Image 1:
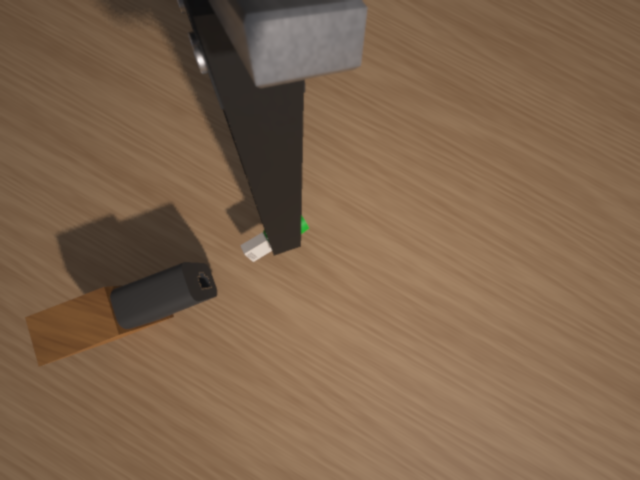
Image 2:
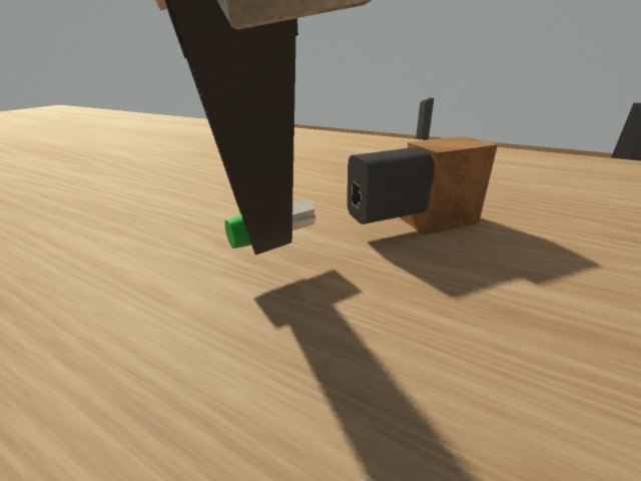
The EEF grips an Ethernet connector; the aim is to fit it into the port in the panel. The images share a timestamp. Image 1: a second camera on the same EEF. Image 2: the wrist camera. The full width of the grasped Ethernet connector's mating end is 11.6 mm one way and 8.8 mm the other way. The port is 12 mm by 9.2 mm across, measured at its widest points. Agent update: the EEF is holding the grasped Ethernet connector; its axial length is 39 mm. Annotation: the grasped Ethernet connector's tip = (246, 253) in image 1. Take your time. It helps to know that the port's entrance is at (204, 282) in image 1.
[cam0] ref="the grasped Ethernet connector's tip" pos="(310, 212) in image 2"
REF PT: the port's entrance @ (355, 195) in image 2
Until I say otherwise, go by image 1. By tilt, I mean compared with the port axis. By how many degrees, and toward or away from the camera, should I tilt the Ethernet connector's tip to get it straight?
2 degrees, away from the camera.
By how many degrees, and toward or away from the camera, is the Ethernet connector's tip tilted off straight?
2 degrees, toward the camera.
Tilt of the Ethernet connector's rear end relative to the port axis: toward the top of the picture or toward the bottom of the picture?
Up
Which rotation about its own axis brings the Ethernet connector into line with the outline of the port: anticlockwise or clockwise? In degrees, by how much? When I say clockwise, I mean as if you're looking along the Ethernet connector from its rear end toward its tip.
24 degrees anticlockwise
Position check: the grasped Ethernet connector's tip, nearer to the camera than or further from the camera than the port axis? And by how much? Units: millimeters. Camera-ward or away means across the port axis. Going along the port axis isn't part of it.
2.9 mm further
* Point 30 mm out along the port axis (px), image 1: (254, 263)
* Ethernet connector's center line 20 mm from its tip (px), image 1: (276, 236)
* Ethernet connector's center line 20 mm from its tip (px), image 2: (271, 222)
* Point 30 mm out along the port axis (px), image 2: (300, 204)
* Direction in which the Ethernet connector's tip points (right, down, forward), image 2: [0.85, -0.27, 0.45]
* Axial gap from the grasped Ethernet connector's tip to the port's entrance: 27.4 mm
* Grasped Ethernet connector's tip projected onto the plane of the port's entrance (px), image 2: (361, 203)
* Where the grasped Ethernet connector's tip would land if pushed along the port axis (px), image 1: (202, 271)
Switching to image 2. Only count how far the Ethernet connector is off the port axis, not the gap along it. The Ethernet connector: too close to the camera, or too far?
Too close
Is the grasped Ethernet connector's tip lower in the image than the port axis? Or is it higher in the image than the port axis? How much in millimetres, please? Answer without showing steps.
4.7 mm lower
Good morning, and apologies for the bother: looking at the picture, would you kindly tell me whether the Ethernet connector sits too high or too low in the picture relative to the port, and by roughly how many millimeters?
Too low, by 4.7 mm
